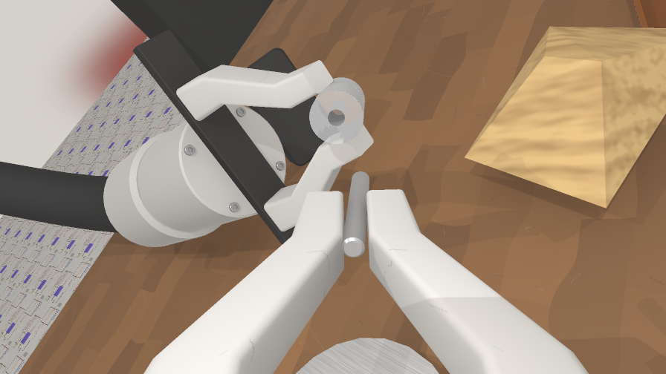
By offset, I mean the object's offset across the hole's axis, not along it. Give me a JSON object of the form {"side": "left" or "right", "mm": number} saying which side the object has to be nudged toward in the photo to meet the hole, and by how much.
{"side": "left", "mm": 9.3}

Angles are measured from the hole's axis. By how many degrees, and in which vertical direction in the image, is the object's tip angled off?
3° up

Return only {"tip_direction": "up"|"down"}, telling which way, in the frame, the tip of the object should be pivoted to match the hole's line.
{"tip_direction": "down"}

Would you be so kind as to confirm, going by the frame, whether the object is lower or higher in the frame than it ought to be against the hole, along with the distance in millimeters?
Lower, 9.7 mm

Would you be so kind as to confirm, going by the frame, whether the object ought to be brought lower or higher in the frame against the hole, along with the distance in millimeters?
Higher, 9.7 mm
